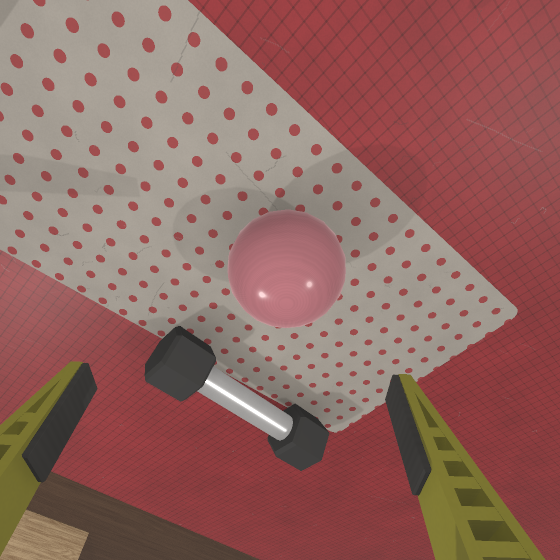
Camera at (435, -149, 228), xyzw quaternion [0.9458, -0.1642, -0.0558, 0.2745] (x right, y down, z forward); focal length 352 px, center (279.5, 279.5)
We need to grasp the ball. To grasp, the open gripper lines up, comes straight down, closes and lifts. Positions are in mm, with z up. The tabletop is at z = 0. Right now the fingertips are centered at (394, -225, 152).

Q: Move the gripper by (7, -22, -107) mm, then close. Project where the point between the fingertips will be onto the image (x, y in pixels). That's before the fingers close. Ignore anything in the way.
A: (286, 263)

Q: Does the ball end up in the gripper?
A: Yes.

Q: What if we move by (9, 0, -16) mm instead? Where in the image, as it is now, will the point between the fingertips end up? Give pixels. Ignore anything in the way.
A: (269, 340)

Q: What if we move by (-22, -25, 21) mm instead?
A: (203, 501)

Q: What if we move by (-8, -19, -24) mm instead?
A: (248, 370)

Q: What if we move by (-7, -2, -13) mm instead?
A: (228, 360)

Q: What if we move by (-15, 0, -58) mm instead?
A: (225, 289)

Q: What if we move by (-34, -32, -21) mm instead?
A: (202, 409)

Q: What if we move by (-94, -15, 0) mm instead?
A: (33, 461)

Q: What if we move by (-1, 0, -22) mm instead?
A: (244, 335)
